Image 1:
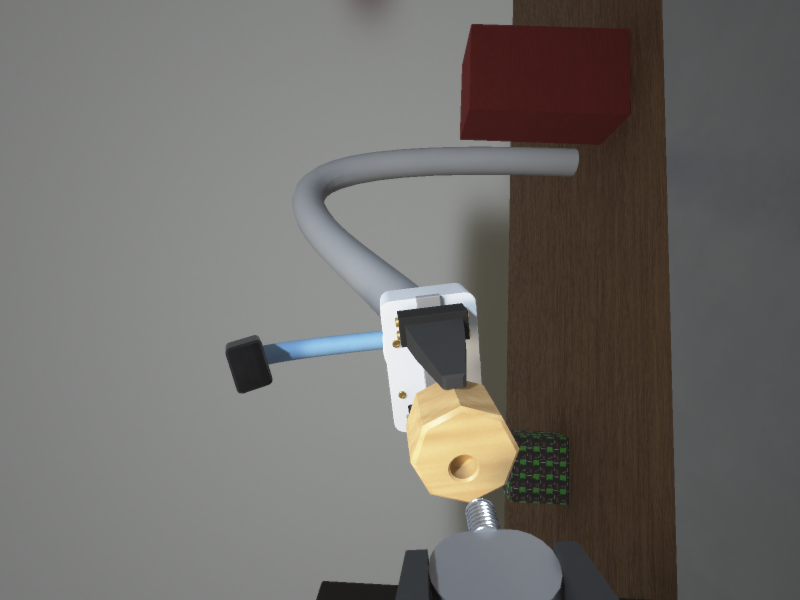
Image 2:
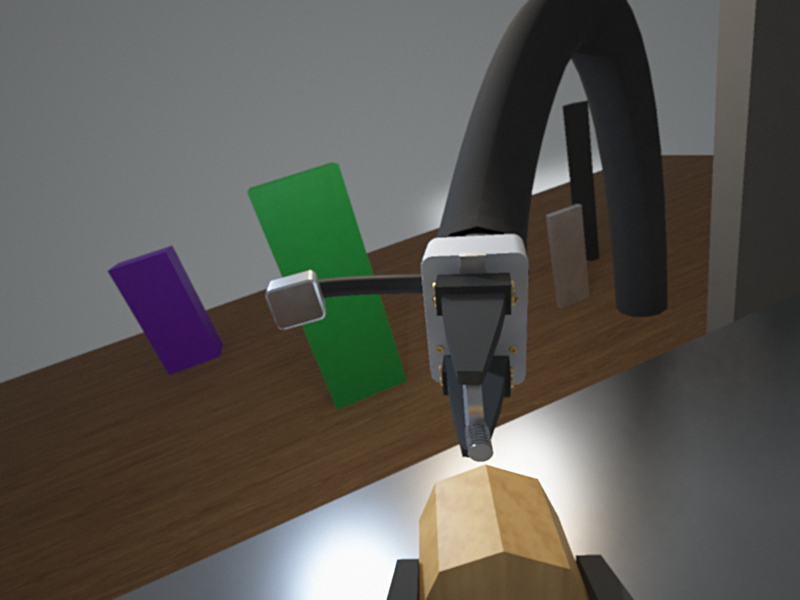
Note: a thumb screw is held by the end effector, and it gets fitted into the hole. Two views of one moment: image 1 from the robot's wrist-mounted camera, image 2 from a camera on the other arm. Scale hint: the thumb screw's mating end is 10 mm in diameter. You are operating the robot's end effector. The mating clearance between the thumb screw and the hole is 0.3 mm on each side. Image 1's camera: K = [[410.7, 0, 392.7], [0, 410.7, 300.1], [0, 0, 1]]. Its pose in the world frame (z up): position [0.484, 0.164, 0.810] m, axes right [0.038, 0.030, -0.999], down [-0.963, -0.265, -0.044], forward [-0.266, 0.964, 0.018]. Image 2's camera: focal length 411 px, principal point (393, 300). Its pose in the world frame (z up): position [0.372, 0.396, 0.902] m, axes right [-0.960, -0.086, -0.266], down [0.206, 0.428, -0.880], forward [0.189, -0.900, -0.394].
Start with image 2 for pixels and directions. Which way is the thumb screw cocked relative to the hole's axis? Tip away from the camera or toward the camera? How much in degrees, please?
5 degrees away
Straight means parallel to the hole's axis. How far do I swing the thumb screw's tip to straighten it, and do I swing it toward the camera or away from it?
5°, toward the camera
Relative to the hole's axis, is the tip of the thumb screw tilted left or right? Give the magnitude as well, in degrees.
1 degree left
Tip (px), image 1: (480, 509)
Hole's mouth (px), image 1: (463, 468)
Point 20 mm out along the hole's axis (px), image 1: (475, 504)
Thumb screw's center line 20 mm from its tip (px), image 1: (491, 561)
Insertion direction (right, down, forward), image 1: [-0.04, -0.23, 0.97]
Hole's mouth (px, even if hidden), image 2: (501, 510)
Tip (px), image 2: (481, 453)
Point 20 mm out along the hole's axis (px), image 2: (491, 464)
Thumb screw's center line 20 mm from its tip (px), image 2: (474, 417)
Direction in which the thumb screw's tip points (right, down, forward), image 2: [-0.05, 0.44, -0.90]
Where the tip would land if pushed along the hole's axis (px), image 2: (492, 511)
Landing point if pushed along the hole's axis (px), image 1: (463, 462)
